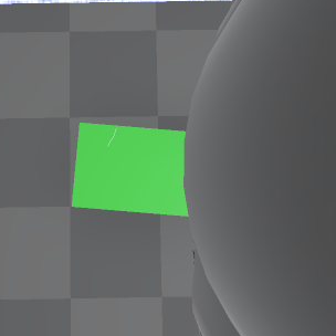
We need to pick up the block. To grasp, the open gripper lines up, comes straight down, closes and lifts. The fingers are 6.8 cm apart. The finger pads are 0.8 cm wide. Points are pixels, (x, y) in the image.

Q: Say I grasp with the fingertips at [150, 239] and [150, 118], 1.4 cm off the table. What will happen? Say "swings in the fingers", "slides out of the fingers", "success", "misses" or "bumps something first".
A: success
